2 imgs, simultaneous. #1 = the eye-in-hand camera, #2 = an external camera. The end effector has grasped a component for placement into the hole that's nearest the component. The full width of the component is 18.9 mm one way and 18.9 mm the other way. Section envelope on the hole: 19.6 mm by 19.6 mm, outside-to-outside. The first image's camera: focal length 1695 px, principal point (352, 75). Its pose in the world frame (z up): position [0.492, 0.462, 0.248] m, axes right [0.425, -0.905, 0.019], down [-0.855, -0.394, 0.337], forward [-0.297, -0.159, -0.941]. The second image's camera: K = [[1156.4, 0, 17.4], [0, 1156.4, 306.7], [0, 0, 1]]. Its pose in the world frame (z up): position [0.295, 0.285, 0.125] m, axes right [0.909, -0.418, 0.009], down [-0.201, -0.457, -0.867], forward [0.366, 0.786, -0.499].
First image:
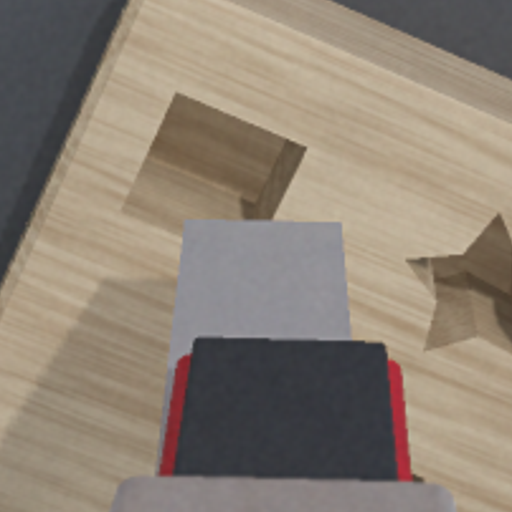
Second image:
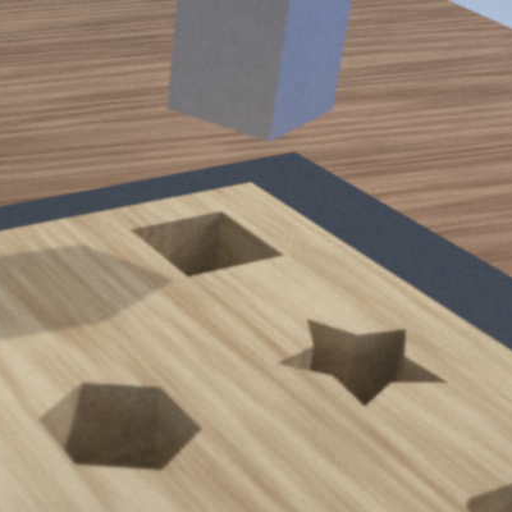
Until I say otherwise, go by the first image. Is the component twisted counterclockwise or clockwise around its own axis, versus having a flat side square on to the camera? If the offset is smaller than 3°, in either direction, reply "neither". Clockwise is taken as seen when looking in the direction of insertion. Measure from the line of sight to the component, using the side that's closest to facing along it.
neither
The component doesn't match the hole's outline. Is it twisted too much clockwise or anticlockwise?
anticlockwise
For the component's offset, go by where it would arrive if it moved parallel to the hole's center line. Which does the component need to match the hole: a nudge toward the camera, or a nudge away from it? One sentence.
It needs a nudge toward the camera.
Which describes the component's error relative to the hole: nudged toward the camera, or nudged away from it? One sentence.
It's nudged away from the camera.
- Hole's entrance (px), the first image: (213, 179)
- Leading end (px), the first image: (261, 290)
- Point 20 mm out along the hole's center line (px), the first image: (204, 242)
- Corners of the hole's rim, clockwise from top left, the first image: (175, 91), (308, 147), (249, 264), (119, 211)
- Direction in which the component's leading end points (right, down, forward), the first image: [-0.04, -0.34, 0.94]
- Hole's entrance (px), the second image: (205, 242)
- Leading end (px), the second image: (250, 108)
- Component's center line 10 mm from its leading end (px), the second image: (258, 47)
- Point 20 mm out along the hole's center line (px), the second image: (216, 135)
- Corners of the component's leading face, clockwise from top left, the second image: (166, 108), (233, 79), (332, 109), (269, 142)
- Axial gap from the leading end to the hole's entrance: 27 mm
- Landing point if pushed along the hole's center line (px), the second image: (232, 261)
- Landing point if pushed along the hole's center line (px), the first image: (267, 200)
